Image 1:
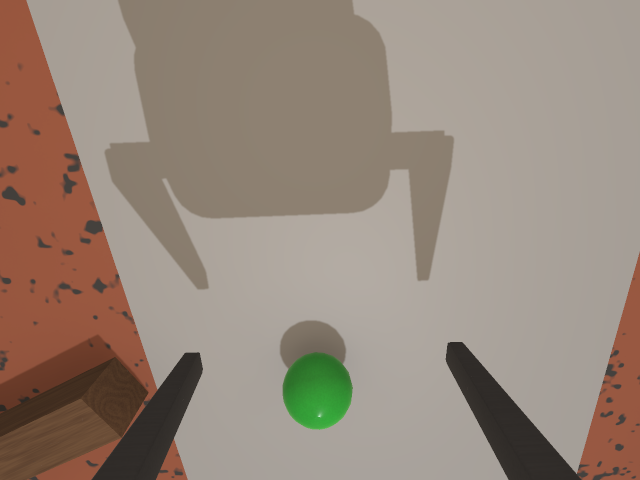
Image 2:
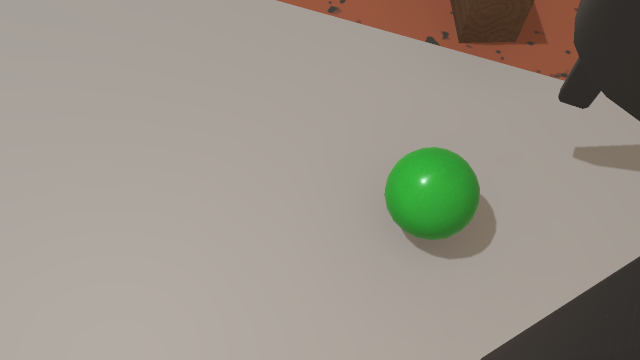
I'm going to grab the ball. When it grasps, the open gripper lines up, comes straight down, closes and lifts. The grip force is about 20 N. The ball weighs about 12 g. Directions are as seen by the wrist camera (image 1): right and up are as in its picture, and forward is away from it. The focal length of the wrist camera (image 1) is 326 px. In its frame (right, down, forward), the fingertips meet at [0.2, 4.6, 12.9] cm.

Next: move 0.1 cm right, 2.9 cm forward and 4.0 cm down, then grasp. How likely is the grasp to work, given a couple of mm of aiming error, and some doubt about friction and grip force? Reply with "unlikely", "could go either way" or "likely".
unlikely

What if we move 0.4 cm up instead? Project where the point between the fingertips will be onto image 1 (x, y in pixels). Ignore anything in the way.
[324, 346]

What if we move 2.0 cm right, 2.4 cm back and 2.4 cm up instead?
[385, 307]

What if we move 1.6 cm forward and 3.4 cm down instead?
[323, 418]

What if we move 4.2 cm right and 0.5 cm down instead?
[430, 367]

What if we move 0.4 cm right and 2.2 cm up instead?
[335, 299]
